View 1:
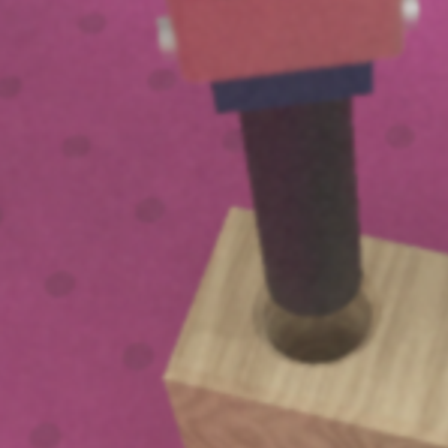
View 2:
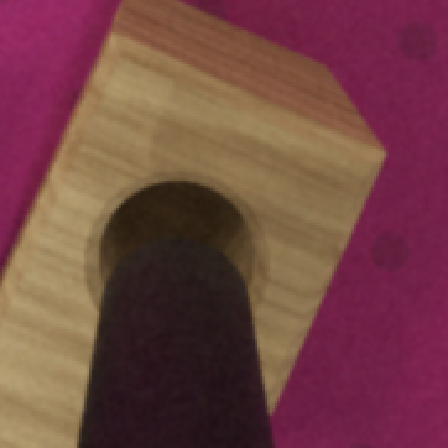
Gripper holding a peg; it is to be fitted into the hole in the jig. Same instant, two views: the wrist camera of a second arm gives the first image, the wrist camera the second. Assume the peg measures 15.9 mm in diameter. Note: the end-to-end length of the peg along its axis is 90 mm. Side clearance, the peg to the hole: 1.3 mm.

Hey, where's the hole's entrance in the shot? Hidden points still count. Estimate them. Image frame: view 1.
(316, 311)
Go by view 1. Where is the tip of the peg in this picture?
(314, 282)
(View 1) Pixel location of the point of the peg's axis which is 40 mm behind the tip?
(298, 132)
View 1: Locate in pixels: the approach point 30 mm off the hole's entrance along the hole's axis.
(304, 209)
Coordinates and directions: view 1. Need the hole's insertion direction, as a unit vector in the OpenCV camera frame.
[-0.04, 0.44, 0.90]
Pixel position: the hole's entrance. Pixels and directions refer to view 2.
(176, 263)
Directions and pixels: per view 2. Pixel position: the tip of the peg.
(175, 303)
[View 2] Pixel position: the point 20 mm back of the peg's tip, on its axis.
(175, 411)
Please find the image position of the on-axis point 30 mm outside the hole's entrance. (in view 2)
(177, 411)
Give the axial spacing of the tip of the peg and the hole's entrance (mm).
9.5 mm
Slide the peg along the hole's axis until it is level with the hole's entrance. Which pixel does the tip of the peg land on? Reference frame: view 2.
(175, 265)
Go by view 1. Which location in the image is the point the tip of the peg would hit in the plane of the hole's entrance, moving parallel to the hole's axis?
(318, 312)
